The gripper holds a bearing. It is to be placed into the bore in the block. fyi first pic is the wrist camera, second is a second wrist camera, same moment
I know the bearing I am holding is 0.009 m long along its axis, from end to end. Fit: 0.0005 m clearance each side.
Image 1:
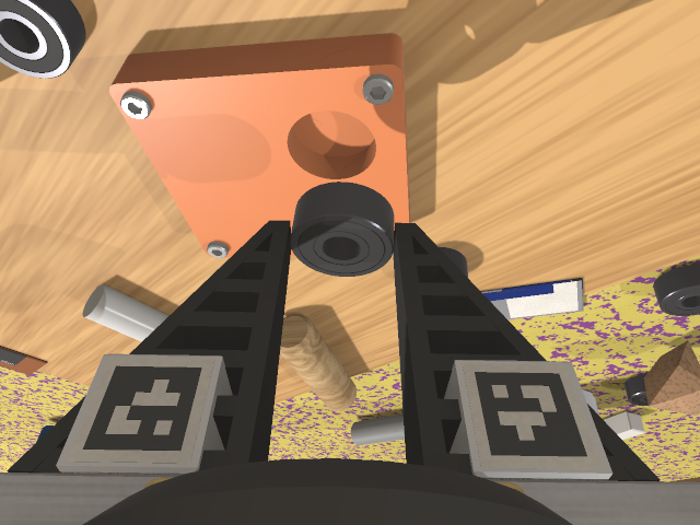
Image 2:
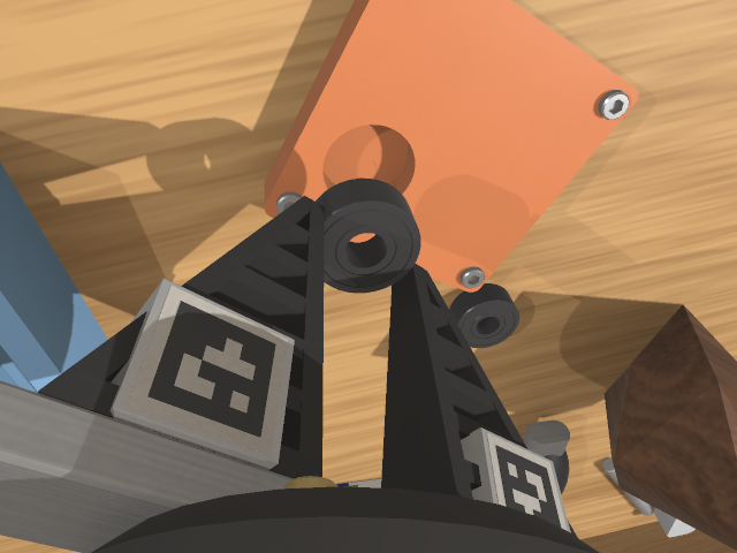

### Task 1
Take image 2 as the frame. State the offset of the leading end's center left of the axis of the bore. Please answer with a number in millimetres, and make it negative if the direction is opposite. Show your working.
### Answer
Leading end at (359, 225), bore at (369, 169)
Gap along the axis ≈ 25.3 mm
Pushed straight in, it lands at (344, 168)
Its miss has a component of 23.5 px left
Scale that way ≈ 4.15 px/mm
Offset = 23.5 / 4.15 = 5.7 mm
Answer: 5.7

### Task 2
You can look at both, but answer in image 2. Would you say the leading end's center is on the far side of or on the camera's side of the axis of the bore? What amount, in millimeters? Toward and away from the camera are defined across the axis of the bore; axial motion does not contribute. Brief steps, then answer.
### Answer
Image 2: leading end at (359, 225), bore at (369, 169)
Image 1: leading end at (344, 216), bore at (331, 147)
Let g be the gap along the axis, d the offset away from image 2's camera, and s the offset to the right in image 2
s ≈ -5.7 mm
In image 2 it looks 10.0 mm out along the axis: 0.48 g + 0.87 d + 0.04 s = 10.0
In image 1 it looks 14.3 mm out along the axis: 0.67 g - 0.38 d + 0.64 s = 14.3
Solving: g = 25.5 mm, d = -2.3 mm
Answer: camera's side, 2.3 mm

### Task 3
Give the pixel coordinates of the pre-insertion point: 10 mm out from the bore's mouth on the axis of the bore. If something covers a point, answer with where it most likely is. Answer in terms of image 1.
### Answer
(327, 175)

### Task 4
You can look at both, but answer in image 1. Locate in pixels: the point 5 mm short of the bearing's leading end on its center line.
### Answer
(342, 234)

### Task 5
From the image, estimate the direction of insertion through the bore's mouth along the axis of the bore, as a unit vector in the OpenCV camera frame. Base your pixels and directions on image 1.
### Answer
[0.07, -0.81, 0.58]

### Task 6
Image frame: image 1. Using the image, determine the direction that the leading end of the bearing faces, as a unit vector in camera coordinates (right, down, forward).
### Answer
[0.07, -0.81, 0.58]

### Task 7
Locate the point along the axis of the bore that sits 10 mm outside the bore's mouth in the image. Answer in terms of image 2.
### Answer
(376, 189)

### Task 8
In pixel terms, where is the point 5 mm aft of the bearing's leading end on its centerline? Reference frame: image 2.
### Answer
(363, 239)

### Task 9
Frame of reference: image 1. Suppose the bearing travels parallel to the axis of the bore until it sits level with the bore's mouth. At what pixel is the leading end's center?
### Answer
(352, 139)

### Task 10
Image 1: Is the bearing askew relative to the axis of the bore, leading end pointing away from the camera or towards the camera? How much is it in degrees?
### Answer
0 deg
